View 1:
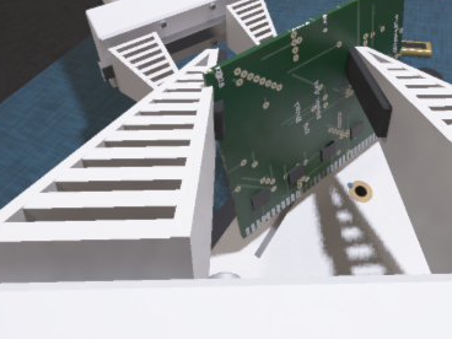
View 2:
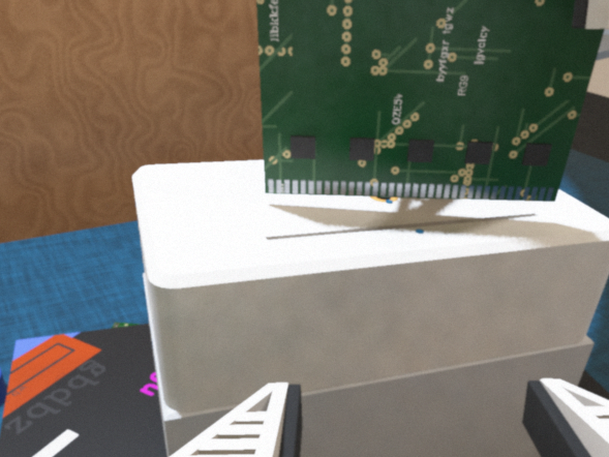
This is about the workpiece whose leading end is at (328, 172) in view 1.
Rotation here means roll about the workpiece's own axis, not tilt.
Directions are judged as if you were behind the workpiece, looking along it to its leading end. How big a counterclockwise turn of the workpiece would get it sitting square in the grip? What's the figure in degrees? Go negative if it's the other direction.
-32
